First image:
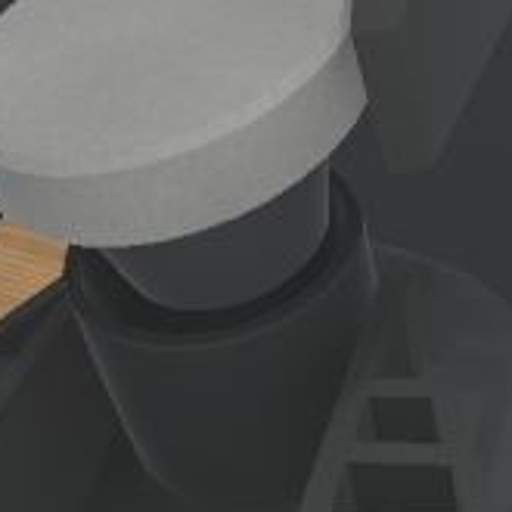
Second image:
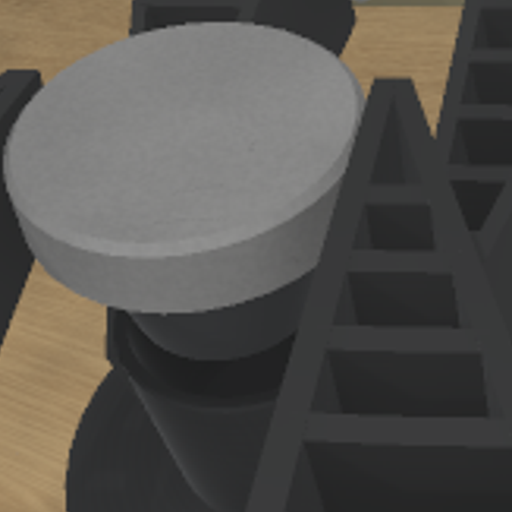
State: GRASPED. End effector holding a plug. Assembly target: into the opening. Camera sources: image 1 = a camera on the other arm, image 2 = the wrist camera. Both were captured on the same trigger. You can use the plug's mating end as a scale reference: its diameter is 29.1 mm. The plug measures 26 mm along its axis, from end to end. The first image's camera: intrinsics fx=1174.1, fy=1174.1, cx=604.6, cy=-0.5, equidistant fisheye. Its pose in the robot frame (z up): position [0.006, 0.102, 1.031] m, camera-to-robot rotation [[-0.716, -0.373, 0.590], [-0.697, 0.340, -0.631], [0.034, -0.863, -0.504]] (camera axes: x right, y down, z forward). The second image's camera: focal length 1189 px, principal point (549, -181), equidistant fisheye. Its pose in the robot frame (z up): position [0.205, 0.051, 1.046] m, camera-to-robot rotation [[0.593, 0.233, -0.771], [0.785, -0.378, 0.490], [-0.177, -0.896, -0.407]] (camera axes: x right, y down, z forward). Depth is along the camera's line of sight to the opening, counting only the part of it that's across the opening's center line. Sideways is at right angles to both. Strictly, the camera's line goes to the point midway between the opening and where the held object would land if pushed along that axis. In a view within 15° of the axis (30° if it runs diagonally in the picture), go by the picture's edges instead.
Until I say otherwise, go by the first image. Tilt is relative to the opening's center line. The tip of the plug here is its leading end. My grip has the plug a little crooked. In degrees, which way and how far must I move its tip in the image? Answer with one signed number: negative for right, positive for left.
5°
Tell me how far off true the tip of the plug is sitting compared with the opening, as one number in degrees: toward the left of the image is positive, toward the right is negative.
-5°
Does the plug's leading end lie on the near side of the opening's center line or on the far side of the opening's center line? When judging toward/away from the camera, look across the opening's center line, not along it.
Near side
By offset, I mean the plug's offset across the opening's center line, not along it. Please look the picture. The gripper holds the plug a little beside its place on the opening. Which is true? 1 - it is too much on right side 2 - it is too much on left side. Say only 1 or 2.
1
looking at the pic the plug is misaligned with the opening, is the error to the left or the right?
to the right
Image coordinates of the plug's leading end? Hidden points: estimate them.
(224, 231)
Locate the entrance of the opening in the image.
(209, 236)
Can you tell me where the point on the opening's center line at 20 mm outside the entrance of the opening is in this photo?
(163, 78)
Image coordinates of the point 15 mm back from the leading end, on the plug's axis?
(180, 119)
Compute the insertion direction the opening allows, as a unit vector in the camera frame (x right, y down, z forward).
[0.04, 0.87, 0.49]
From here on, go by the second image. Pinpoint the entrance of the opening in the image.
(243, 300)
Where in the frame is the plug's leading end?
(225, 289)
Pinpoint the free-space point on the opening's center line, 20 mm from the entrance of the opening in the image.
(195, 179)
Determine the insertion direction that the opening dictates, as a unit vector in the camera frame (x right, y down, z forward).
[0.11, 0.89, 0.44]
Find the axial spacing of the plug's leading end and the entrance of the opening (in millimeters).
1
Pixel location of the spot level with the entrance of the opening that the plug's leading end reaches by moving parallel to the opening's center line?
(228, 295)
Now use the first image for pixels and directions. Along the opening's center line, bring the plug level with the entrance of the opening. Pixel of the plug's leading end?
(227, 239)
